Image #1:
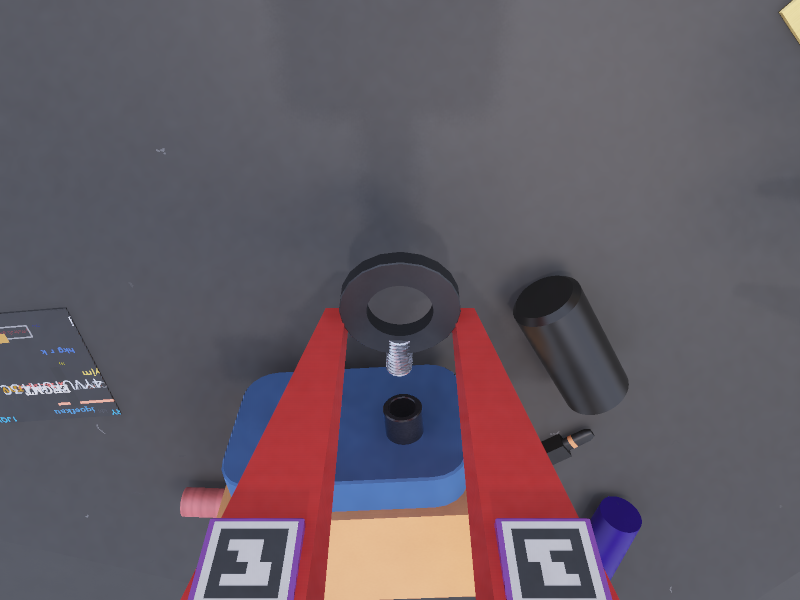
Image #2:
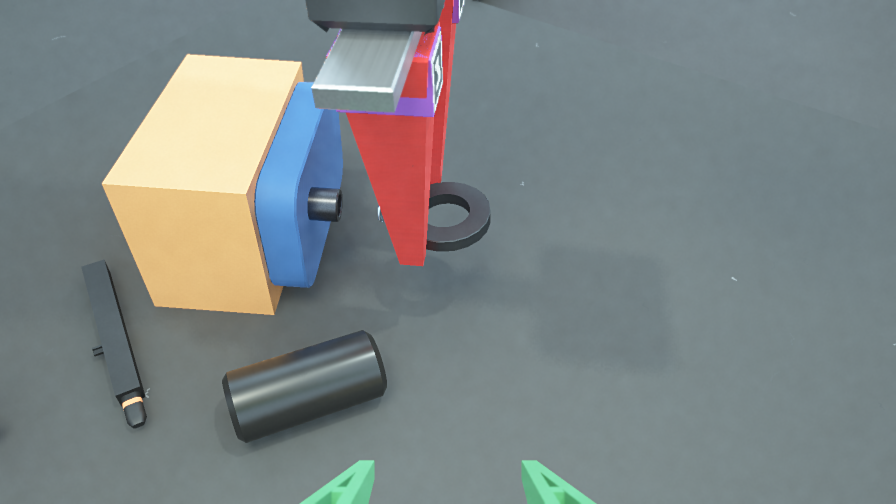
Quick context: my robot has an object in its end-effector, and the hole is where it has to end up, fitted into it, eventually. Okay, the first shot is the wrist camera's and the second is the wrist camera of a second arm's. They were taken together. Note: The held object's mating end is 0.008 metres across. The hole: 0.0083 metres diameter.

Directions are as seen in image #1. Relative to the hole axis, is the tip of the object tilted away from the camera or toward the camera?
away
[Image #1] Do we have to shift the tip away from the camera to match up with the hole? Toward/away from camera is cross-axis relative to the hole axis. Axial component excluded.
no
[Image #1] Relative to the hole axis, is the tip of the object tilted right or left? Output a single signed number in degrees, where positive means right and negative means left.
-4
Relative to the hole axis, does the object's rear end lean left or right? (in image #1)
right
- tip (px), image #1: [399, 367]
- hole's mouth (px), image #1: [402, 406]
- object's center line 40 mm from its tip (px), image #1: [400, 260]
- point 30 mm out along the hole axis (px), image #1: [394, 331]
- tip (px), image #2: [380, 211]
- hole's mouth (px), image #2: [339, 205]
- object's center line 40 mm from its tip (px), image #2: [488, 217]
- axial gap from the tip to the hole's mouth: 0.015 m
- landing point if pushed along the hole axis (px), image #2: [339, 208]
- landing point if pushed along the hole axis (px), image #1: [402, 403]
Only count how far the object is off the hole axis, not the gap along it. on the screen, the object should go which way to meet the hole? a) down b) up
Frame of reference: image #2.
b
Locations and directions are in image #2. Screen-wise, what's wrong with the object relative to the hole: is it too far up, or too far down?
It's too far down on the screen.
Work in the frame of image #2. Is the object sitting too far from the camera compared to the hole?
Yes
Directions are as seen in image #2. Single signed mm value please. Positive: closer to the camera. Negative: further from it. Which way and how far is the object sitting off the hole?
-1
